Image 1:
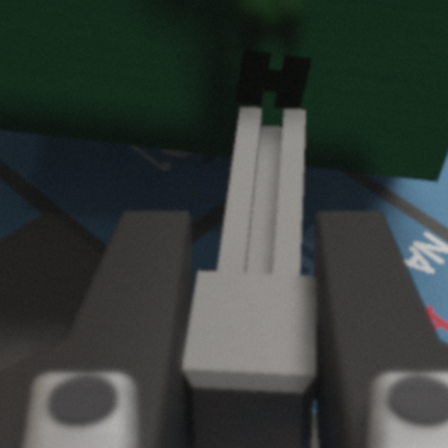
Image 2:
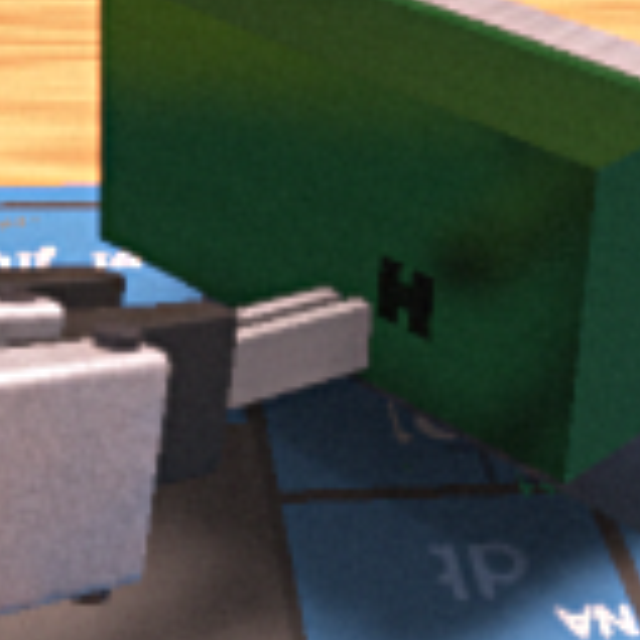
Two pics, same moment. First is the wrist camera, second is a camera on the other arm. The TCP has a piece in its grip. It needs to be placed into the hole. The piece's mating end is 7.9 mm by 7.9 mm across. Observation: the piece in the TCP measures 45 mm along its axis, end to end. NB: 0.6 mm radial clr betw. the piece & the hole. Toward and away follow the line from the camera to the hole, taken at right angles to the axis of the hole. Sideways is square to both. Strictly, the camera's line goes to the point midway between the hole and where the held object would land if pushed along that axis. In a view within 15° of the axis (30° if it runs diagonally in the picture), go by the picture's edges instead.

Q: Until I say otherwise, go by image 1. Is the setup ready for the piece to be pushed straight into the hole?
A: No. Tilt the piece's back end 3 deg to the right and 8 deg away from the viewer, pivoting on its leading end. Turn it 9 deg clockwise, as seen from its back end. Then slide it straight in.
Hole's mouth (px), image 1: (272, 81)
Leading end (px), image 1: (272, 135)
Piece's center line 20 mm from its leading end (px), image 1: (263, 238)
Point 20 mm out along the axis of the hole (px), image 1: (272, 186)
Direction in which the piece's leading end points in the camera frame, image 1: [0.06, -0.54, 0.84]
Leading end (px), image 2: (346, 327)
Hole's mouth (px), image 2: (405, 297)
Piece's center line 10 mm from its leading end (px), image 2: (286, 344)
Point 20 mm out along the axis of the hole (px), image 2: (295, 353)
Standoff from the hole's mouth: 11 mm
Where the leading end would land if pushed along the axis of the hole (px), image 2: (404, 297)
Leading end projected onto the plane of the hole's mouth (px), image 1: (272, 81)
